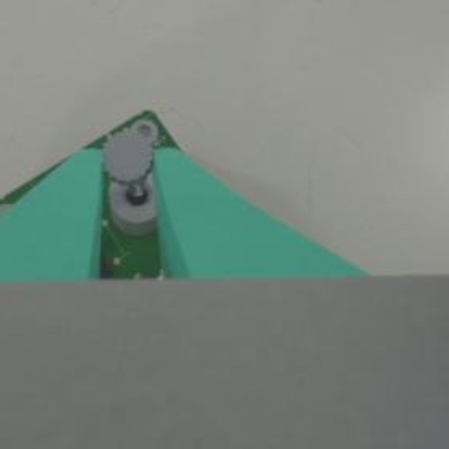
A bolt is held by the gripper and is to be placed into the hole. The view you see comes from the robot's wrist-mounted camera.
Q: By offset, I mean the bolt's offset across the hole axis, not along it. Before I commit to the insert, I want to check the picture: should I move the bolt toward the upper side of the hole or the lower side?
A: Move it toward the lower side in the picture.

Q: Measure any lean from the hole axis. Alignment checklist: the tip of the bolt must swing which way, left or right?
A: left

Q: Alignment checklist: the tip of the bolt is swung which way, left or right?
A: right
